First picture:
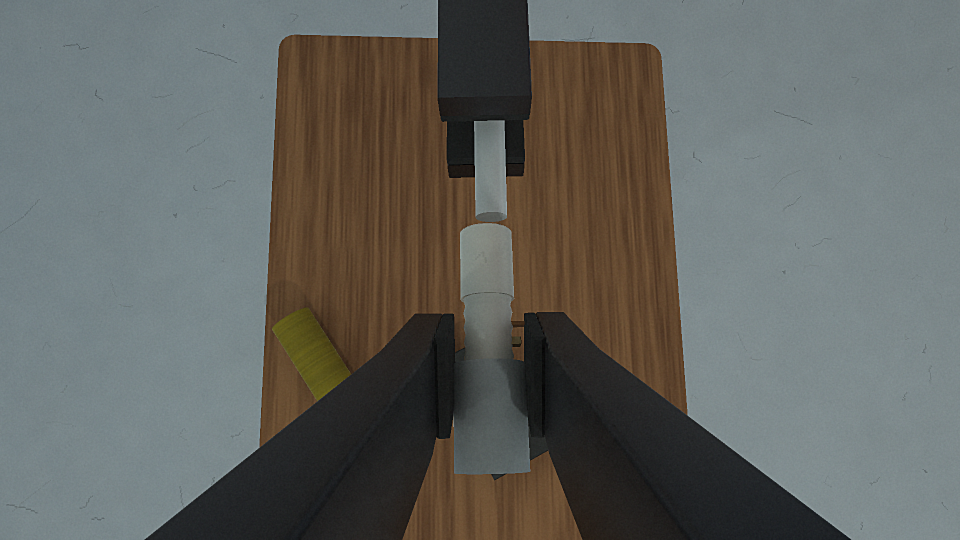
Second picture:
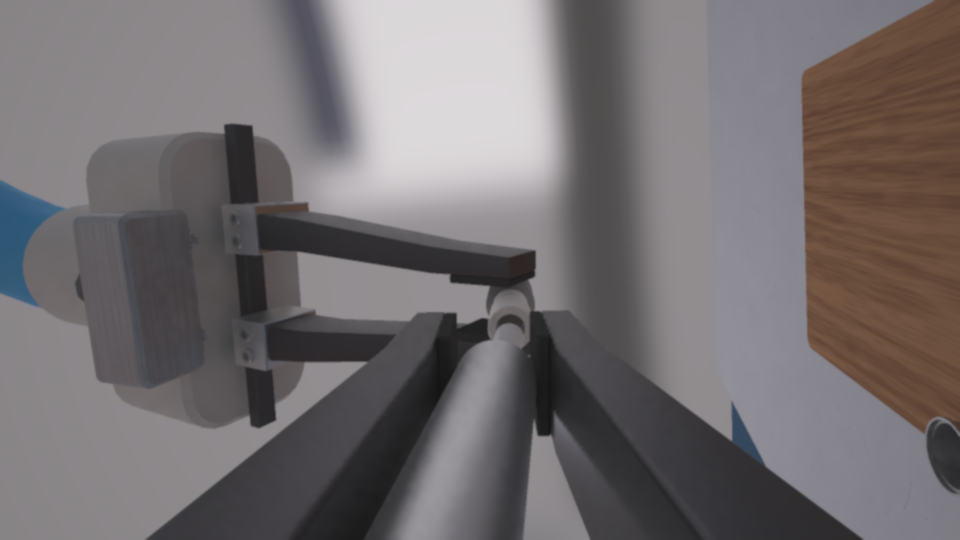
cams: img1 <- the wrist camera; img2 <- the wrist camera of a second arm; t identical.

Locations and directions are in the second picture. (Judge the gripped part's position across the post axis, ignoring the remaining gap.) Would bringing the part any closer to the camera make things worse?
Yes
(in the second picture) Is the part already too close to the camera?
Yes
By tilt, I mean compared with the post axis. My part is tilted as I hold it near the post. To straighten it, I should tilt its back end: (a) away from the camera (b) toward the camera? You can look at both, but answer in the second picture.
b
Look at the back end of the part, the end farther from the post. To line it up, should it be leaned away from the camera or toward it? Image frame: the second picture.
Toward it
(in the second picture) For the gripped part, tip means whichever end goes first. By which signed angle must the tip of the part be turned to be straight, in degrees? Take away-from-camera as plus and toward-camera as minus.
+2°
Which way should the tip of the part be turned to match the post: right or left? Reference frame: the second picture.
Left
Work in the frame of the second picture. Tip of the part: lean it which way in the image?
Left
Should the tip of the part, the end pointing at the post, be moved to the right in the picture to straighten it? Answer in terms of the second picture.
No
